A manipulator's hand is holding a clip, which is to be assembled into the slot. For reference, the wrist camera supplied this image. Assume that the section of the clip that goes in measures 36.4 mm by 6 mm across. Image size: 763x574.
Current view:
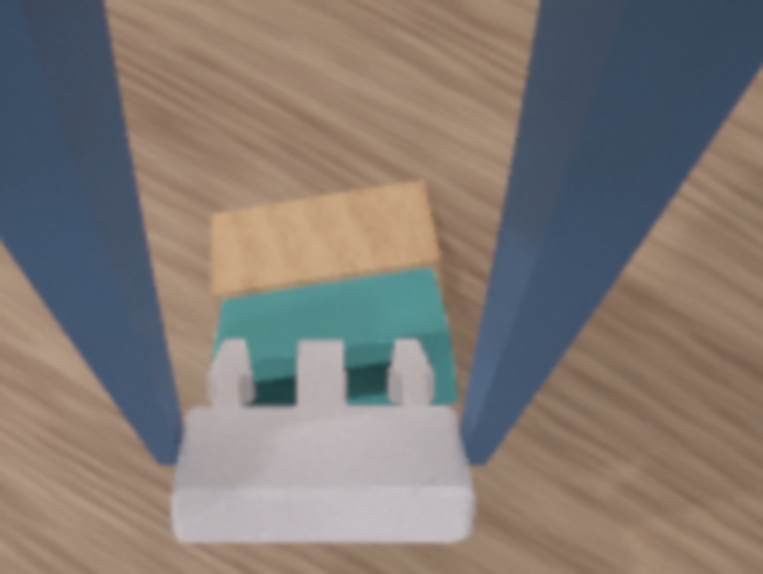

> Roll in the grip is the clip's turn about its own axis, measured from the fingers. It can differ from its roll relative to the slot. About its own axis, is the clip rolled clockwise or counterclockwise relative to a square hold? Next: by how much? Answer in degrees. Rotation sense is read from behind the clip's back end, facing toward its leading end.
0 degrees
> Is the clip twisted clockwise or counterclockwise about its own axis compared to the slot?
clockwise
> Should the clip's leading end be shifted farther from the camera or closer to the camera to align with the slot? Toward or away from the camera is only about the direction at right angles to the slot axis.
farther
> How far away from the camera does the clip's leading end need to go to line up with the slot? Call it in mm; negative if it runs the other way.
+17.5
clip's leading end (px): (320, 355)
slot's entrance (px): (335, 385)
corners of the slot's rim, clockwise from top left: (237, 384), (428, 355), (433, 387), (244, 415)
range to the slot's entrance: 21.2 cm
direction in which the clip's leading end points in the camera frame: [-0.01, -0.55, 0.83]
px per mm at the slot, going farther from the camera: 4.5
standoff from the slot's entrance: 20.7 mm
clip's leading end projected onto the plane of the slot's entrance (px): (319, 303)
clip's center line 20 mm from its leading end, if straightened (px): (321, 415)
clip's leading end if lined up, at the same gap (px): (337, 442)
